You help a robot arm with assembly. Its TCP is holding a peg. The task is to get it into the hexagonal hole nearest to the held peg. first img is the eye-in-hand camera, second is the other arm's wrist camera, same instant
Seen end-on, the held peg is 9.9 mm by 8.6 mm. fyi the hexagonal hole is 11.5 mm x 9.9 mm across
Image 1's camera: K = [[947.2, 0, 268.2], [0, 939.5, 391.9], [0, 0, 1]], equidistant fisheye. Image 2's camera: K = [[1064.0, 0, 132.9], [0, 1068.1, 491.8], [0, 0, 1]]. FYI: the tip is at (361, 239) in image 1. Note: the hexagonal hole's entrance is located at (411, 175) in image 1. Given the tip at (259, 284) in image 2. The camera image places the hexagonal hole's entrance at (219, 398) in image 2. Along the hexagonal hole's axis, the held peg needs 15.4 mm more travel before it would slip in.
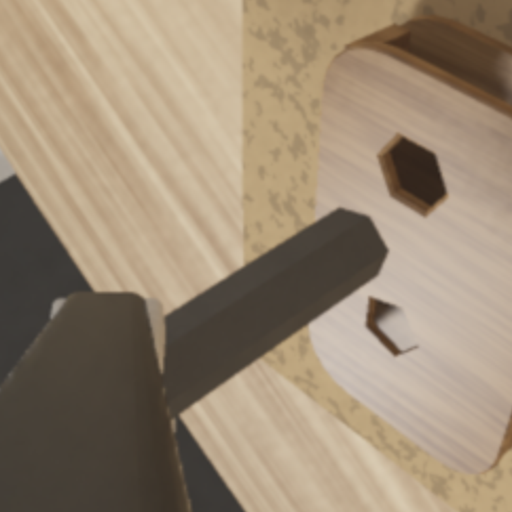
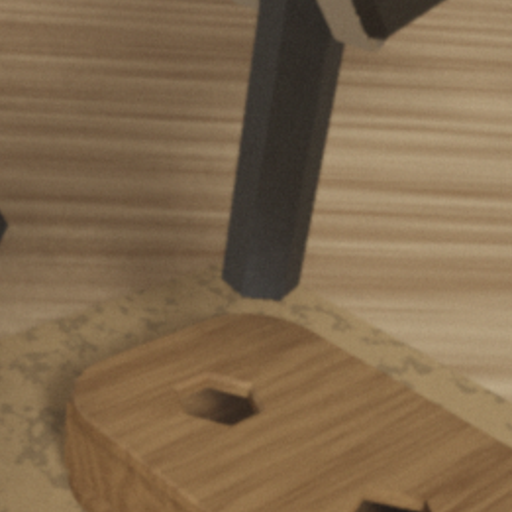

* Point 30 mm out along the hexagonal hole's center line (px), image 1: (249, 277)
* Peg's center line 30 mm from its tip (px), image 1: (173, 363)
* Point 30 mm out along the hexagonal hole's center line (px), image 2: (251, 180)
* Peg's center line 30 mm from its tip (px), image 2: (300, 34)
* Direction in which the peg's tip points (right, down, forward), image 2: [-0.07, 0.78, 0.62]
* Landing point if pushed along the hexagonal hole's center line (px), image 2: (242, 387)
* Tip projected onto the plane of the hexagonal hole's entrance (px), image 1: (438, 190)
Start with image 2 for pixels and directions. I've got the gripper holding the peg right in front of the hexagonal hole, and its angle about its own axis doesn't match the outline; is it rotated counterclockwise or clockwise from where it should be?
It's rotated 17° counterclockwise from where it should be.
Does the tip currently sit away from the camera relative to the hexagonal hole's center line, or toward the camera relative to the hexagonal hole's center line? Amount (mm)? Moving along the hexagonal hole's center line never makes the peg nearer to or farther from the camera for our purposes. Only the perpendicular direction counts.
Away, 4 mm
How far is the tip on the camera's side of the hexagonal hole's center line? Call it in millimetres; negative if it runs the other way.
-4
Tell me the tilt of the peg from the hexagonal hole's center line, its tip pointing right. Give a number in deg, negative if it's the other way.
0
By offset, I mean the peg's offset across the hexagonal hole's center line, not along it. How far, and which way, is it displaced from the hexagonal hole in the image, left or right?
3 mm right
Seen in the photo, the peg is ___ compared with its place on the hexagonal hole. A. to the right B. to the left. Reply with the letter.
A
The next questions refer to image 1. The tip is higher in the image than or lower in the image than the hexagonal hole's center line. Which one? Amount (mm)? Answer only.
Lower, 4 mm
